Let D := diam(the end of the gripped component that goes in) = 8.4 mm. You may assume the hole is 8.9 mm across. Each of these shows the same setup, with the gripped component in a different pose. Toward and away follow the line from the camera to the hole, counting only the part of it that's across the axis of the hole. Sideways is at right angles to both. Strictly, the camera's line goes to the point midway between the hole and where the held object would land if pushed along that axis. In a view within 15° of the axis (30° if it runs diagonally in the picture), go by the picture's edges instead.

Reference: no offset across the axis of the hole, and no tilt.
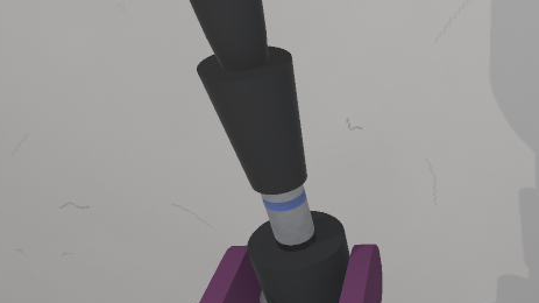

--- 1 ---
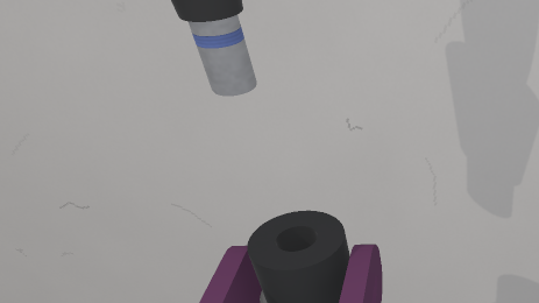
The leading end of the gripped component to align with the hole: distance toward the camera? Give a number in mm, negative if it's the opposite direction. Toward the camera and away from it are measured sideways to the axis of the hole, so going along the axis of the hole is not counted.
12.4
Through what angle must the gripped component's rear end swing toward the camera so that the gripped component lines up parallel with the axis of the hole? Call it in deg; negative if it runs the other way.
0.0
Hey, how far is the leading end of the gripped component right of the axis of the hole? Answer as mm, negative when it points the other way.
-2.9
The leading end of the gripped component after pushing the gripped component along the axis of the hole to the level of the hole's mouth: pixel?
[274, 211]

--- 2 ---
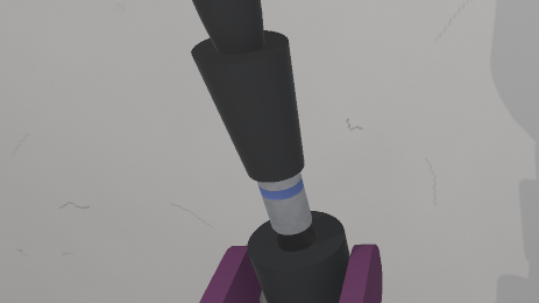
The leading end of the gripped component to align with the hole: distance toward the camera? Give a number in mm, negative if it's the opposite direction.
0.1
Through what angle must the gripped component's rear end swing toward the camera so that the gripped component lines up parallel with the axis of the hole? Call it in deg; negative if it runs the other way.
0.0
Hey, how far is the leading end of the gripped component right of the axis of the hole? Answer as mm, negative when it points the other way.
0.1
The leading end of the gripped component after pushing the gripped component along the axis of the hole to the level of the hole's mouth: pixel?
[296, 238]
